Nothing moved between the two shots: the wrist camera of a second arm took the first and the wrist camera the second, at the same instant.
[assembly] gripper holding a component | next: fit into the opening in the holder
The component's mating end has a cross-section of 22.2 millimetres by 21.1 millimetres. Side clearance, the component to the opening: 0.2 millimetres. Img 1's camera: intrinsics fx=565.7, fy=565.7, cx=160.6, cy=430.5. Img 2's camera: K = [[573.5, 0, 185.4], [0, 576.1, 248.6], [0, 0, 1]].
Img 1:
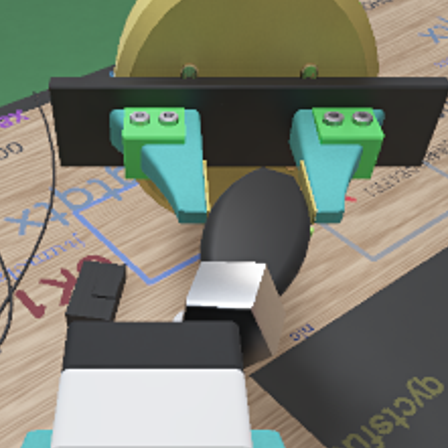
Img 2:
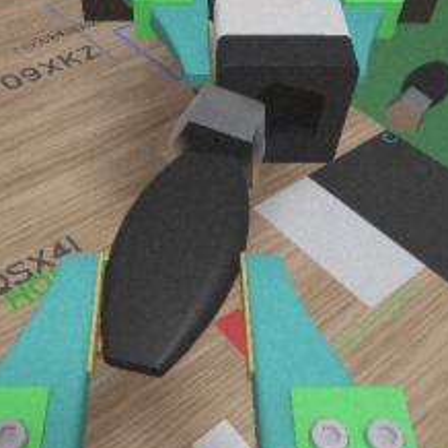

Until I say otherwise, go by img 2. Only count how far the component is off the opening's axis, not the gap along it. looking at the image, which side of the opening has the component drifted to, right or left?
left
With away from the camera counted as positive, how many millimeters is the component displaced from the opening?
-6.8 mm
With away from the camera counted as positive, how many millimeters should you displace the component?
6.8 mm
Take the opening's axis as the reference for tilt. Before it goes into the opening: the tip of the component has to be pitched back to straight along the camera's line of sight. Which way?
Toward the lens
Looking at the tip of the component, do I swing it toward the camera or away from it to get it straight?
Toward
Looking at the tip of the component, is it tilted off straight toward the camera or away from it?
Away
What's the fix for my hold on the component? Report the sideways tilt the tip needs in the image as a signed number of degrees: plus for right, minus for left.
-16.3°
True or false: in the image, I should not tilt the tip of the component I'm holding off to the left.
False
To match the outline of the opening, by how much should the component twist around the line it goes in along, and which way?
Clockwise, 7.9°.
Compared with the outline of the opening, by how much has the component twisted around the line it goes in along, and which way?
Anticlockwise, 7.9°.
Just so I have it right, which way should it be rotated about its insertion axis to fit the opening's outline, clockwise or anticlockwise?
Clockwise
